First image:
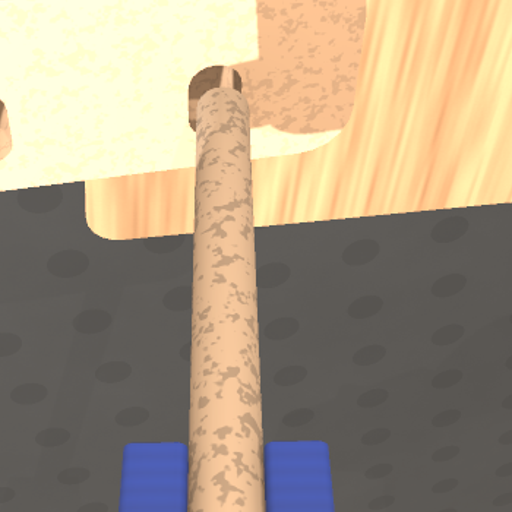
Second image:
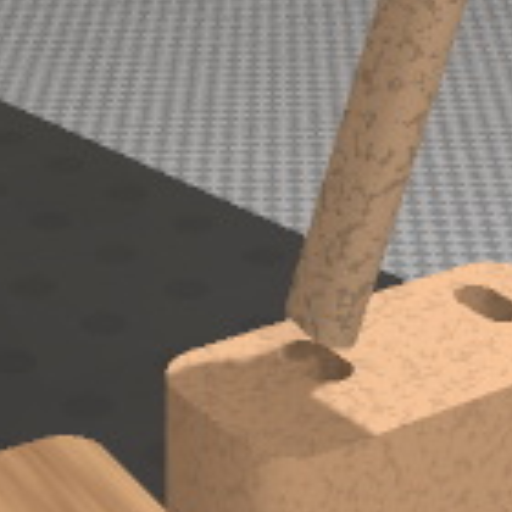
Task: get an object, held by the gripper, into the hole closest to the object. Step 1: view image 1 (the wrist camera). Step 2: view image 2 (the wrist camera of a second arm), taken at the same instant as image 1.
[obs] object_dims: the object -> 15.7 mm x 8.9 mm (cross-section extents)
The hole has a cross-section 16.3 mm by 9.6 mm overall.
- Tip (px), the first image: (223, 126)
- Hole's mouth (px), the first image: (214, 101)
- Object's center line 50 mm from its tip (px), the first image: (224, 330)
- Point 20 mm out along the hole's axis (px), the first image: (238, 180)
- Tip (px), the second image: (319, 325)
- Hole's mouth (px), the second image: (315, 361)
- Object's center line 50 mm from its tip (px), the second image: (401, 64)
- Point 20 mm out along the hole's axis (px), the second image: (319, 259)
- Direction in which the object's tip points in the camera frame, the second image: [-0.27, 0.87, 0.42]
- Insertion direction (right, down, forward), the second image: [-0.03, 0.90, 0.44]
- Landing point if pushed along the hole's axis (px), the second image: (318, 362)
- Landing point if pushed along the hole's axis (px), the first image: (214, 98)
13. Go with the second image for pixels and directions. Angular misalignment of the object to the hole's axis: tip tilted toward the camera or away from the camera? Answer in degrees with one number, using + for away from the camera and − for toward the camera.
-1
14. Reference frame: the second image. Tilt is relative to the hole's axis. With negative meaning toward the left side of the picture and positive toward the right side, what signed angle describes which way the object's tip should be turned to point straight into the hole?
+14°
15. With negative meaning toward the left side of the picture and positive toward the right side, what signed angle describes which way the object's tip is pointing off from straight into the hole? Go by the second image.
-14°
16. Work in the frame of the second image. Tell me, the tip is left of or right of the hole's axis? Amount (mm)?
Right, 0.5 mm
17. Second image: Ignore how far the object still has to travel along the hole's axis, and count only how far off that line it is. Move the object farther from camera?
Yes
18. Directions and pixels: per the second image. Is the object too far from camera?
No
